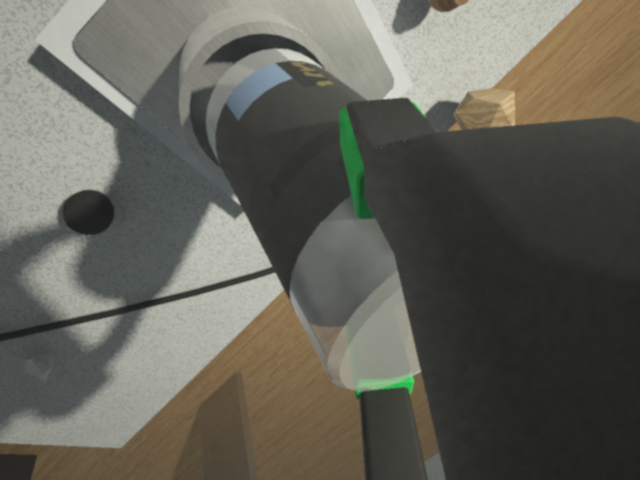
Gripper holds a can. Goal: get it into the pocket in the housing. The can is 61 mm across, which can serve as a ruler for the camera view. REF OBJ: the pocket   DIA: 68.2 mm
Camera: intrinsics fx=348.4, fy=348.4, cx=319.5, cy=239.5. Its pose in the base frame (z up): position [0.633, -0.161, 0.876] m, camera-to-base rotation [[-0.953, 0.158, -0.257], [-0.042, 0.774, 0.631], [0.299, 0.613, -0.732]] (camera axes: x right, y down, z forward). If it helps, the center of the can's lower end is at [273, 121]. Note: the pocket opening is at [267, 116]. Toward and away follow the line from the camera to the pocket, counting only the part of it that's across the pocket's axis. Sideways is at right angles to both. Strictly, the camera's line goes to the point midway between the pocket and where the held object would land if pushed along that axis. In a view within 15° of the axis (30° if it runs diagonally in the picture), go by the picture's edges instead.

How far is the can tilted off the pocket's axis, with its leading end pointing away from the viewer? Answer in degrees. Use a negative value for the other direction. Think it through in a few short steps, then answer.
If it were straight, the can would be seen about 23° from end-on
It's seen about 31° from end-on
Its rear end leans 31 - 23 = 8° away from the viewer, so its leading end points toward the viewer
=> -8
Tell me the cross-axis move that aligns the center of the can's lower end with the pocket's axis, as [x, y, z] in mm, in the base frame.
[1.8, 0.1, 0.0]
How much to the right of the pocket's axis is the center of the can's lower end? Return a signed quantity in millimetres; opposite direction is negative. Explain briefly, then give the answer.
Leading end at [273, 121], pocket at [267, 116]
Gap along the axis ≈ 6.2 mm
Pushed straight in, it lands at [270, 116]
Its miss has a component of 3.5 px to the right
Scale that way ≈ 2.13 px/mm
Offset = 3.5 / 2.13 = 1.6 mm
=> +1.6
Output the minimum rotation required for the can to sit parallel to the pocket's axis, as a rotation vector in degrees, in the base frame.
[4, 9, 0]
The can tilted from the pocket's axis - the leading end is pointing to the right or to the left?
Left
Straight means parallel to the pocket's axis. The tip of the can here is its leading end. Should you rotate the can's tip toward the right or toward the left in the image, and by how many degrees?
Toward the right, 6°
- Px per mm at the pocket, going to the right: 2.1
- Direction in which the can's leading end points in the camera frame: [-0.44, -0.63, 0.64]
